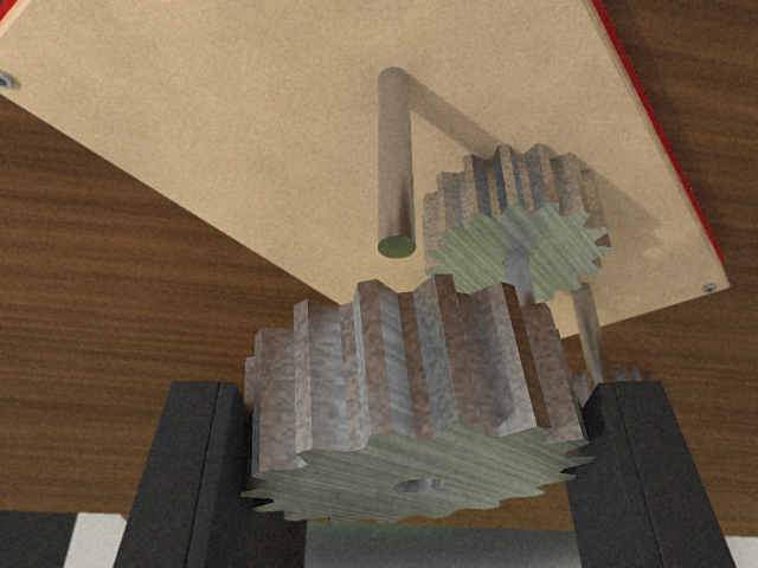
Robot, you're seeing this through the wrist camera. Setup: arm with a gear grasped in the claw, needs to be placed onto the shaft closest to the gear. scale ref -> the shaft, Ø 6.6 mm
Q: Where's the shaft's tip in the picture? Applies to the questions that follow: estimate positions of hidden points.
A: (396, 247)
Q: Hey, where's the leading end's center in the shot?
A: (402, 360)
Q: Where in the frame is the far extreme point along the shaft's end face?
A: (397, 258)
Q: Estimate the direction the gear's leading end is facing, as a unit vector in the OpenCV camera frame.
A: [-0.09, -0.83, 0.54]
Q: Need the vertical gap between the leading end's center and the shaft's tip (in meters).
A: 0.021 m
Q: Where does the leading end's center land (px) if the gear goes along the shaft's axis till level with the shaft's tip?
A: (400, 247)
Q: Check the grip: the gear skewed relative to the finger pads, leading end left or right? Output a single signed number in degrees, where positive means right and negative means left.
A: -5
